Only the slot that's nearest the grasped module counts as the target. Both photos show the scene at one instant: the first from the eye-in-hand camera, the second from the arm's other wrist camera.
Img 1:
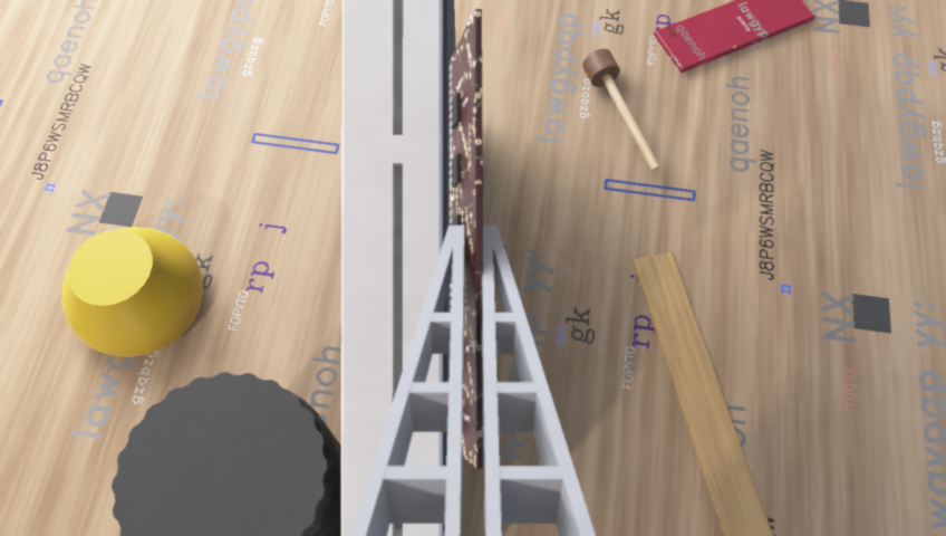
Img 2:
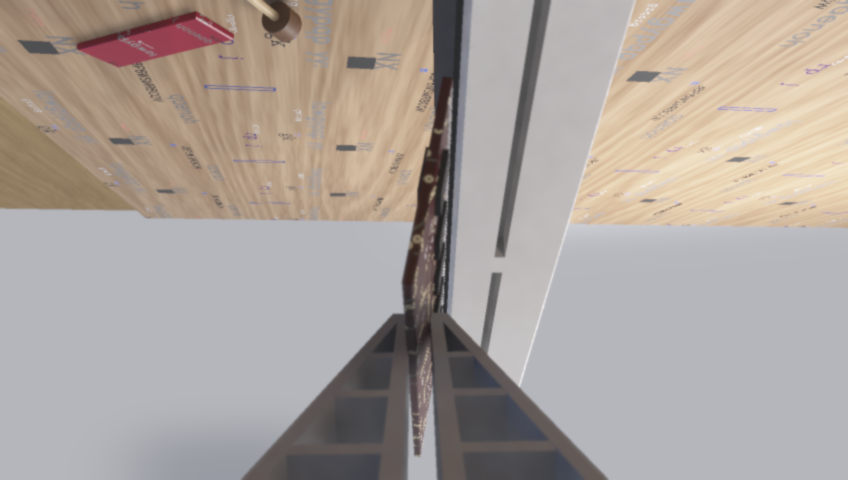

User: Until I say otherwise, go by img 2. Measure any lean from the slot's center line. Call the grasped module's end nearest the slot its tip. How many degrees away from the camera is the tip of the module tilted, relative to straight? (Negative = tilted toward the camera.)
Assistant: -2°
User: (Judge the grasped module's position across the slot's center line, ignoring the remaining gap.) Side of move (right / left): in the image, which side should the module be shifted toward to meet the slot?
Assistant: Right
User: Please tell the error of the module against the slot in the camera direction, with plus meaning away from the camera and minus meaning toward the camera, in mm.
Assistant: +23 mm
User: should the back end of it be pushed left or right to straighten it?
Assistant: right
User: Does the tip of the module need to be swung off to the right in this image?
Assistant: No.
